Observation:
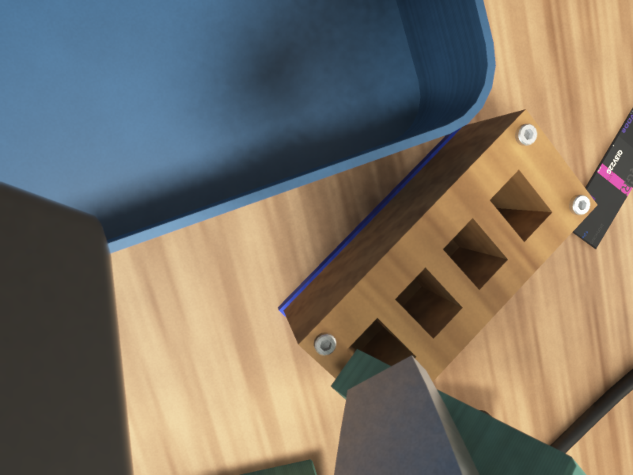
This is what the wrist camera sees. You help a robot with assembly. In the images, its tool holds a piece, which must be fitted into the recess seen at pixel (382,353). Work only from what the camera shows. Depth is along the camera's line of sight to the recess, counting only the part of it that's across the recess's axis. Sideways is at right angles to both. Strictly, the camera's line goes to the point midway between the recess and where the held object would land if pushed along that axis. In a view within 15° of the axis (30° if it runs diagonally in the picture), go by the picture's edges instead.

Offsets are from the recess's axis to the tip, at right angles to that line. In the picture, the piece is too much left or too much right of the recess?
Too much left
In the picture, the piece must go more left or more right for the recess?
More right
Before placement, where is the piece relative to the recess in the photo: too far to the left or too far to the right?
It's too far to the left.
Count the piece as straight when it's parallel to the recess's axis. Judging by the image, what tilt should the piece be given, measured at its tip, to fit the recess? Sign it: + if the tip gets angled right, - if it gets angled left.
16°
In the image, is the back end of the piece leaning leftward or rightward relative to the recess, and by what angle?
Rightward, 16°
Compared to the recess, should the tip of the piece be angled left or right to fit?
Right.
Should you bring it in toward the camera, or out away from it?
In toward the camera
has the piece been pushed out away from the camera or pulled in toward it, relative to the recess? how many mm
pushed out away from the camera, 1.3 mm
